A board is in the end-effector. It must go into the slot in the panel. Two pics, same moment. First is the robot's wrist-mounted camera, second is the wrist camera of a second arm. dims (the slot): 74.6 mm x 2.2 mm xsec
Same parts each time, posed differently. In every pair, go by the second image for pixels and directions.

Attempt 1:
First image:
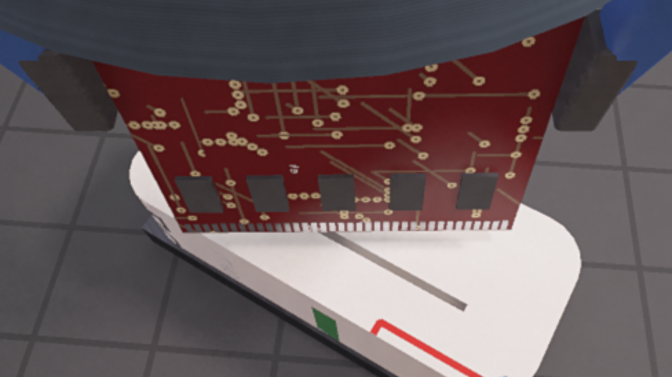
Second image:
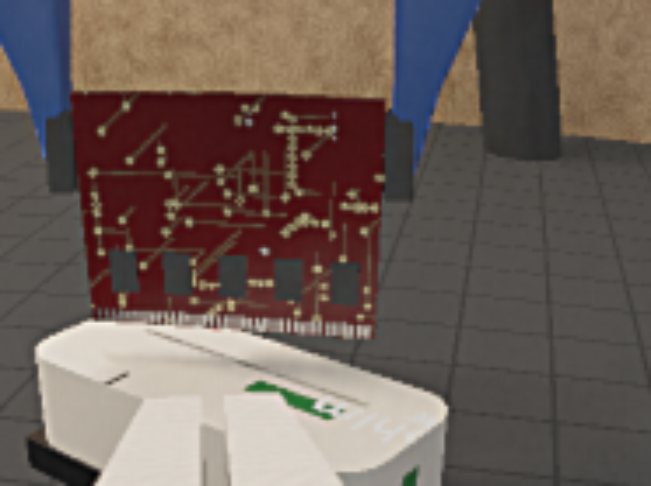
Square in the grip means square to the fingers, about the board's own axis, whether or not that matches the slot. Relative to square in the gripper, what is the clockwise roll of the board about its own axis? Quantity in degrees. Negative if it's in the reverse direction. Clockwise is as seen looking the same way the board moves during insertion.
0.1
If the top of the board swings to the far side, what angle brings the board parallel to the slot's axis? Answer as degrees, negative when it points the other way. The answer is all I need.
7.2
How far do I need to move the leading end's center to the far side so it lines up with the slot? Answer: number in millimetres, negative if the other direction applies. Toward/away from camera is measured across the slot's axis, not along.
-4.1
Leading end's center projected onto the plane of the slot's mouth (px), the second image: [232, 358]

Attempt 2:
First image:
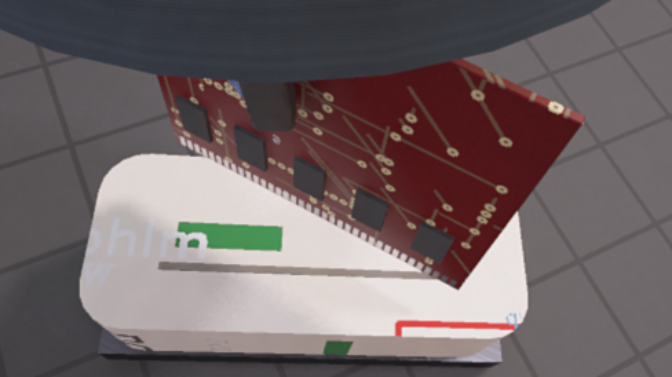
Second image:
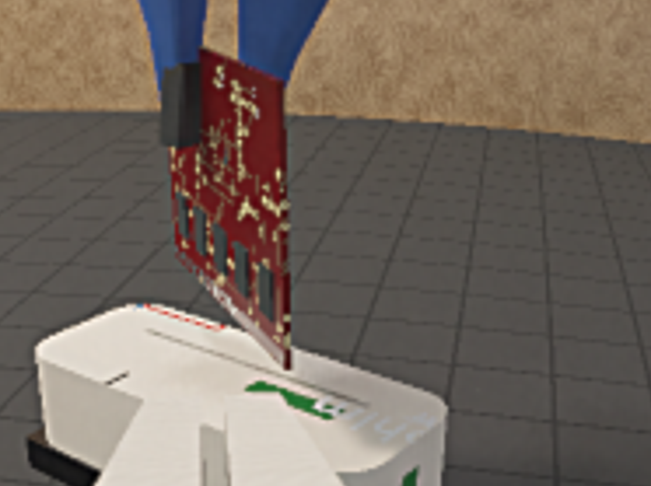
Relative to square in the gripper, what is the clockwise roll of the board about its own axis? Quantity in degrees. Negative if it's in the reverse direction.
27.8
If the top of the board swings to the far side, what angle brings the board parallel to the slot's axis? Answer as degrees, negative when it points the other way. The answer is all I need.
2.9
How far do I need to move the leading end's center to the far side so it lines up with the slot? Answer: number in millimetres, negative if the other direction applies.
6.4
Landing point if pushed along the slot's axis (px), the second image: [228, 376]

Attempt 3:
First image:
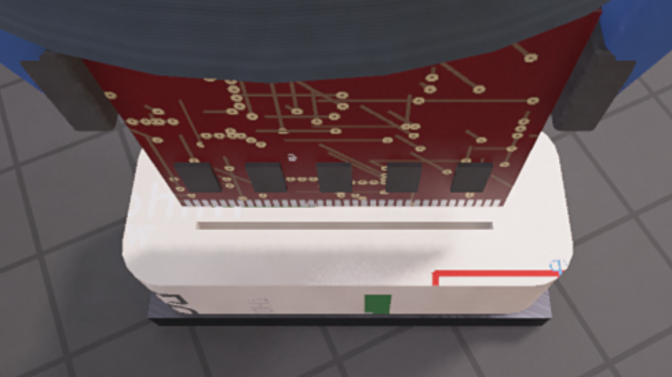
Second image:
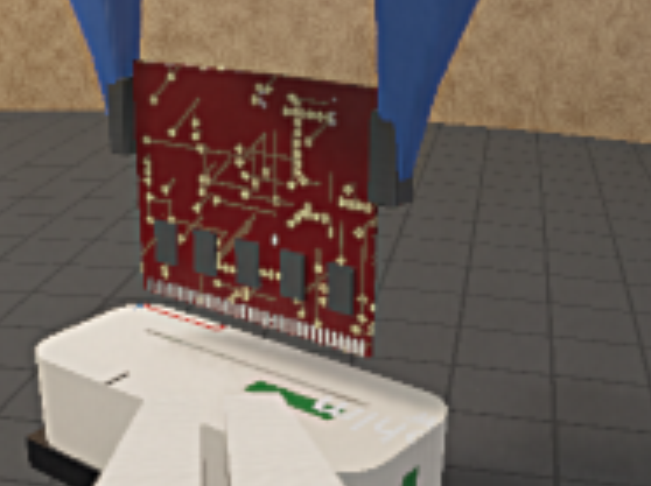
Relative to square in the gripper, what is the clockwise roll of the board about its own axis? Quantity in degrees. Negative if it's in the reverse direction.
0.0
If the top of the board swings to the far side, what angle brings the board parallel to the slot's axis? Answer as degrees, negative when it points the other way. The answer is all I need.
0.0
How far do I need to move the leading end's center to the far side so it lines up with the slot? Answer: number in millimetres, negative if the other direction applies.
0.0
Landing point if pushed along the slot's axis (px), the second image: [249, 365]

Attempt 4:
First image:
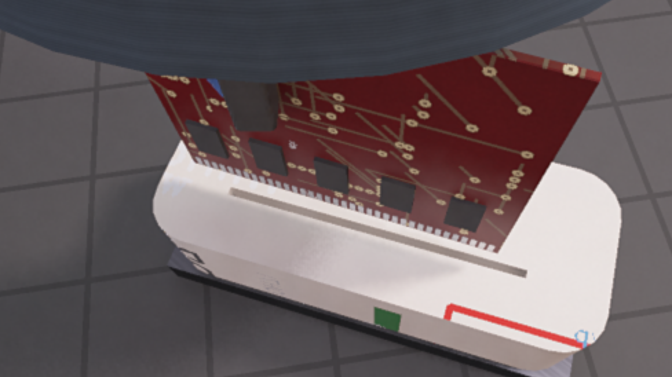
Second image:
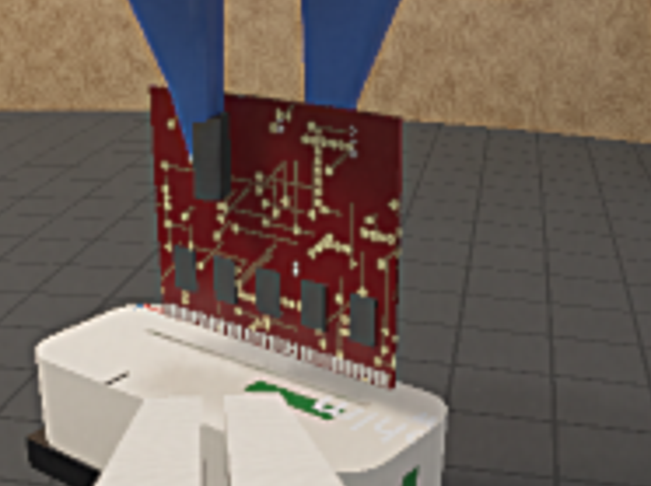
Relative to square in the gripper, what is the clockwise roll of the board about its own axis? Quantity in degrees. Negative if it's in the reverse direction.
18.2
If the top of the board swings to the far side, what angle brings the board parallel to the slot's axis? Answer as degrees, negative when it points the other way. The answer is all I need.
0.3
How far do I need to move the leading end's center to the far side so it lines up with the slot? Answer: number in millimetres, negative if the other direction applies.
6.2
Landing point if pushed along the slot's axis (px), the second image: [269, 375]

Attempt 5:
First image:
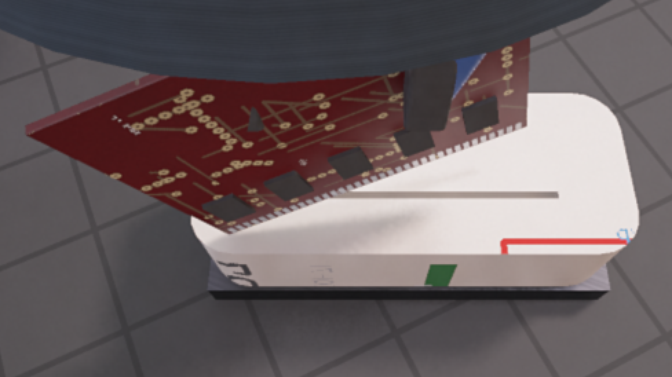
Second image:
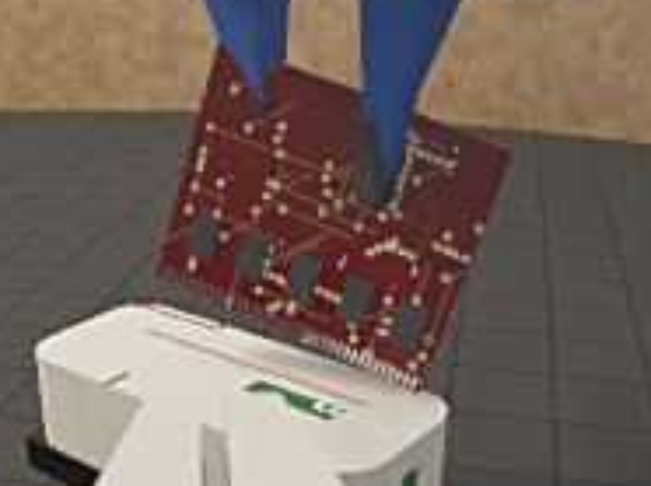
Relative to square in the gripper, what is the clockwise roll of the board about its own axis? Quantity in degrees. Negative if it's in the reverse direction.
-16.3
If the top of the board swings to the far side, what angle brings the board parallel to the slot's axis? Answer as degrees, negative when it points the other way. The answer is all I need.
2.5
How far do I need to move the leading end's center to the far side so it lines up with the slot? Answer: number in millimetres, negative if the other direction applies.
5.0
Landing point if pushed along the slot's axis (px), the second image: [283, 373]

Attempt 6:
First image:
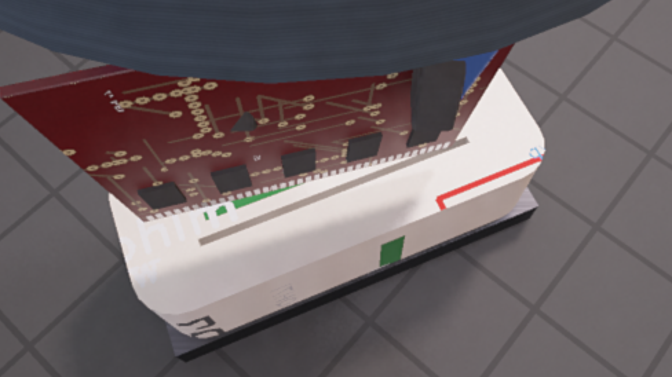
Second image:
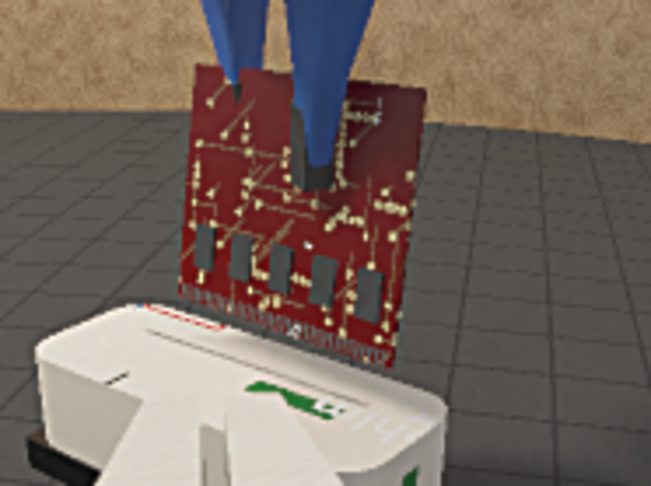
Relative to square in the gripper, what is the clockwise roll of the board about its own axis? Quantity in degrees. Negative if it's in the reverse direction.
-16.2
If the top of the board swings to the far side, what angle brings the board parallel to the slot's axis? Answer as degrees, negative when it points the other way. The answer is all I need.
-7.9
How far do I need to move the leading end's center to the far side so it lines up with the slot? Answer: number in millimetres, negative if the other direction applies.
5.3
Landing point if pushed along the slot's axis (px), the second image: [275, 373]
